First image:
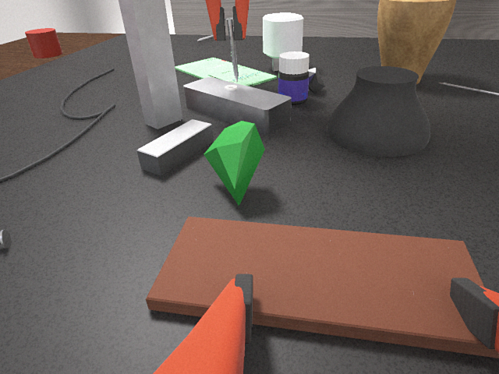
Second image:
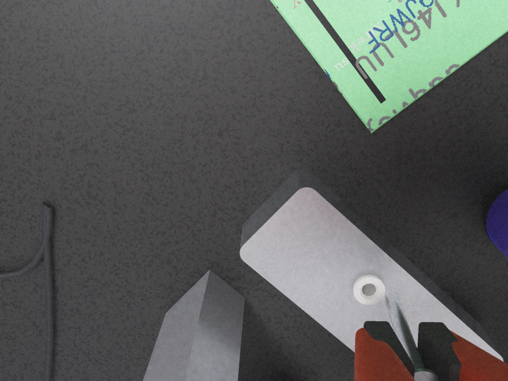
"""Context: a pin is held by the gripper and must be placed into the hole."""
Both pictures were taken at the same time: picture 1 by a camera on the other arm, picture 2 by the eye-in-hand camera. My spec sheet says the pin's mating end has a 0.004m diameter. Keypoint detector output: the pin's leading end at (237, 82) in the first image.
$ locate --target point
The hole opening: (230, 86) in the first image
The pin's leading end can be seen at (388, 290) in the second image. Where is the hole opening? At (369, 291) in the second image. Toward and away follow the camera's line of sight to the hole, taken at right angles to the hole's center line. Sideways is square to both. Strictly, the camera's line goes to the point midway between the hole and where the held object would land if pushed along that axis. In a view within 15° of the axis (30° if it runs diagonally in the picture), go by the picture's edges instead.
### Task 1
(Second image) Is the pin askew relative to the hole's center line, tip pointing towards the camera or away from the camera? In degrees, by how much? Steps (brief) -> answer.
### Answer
If it were straight, the pin would be seen about 32° from end-on
It's seen about 27° from end-on
Its rear end leans 32 - 27 = 5° towards the camera, so its tip points away from the camera
=> Away, 5 degrees

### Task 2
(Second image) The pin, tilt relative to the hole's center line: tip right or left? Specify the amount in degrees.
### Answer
Right, 2 degrees
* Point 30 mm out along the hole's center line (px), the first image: (228, 48)
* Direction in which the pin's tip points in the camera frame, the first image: [0.10, 0.86, 0.50]
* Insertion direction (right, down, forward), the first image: [0.04, 0.83, 0.56]
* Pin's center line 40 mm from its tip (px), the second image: (415, 368)
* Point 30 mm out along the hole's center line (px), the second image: (390, 351)
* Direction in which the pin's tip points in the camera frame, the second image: [0.09, -0.26, 0.96]
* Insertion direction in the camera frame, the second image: [0.03, -0.33, 0.94]
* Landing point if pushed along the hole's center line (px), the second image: (386, 286)
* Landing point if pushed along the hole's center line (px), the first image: (237, 85)

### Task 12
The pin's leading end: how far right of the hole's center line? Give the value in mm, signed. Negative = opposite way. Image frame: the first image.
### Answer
5.2
